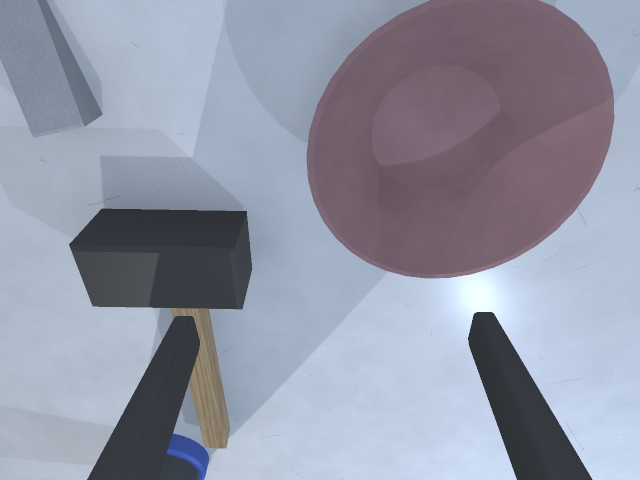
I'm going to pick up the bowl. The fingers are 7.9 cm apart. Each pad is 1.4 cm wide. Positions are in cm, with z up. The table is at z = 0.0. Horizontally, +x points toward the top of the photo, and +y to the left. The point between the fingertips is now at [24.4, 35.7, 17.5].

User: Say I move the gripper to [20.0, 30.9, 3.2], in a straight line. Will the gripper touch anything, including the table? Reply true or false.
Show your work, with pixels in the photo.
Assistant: Path of the gripper's tip: [332, 328] to [405, 214]
Height above the table: 17.5 cm to 3.2 cm
After 13.7 cm, a finger hits the bowl at [333, 230].
Answer: true

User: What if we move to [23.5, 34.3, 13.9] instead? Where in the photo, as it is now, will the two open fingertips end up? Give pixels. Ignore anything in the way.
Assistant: [261, 277] and [474, 274]

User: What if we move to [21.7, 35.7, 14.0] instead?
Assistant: [230, 313] and [431, 310]

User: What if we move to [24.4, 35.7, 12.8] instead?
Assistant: [228, 240] and [435, 236]

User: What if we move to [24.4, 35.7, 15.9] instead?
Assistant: [209, 293] and [456, 289]

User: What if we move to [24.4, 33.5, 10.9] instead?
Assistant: [288, 215] and [477, 212]

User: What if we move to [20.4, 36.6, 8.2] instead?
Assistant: [237, 255] and [386, 252]

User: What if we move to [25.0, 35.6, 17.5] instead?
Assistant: [196, 313] and [478, 310]
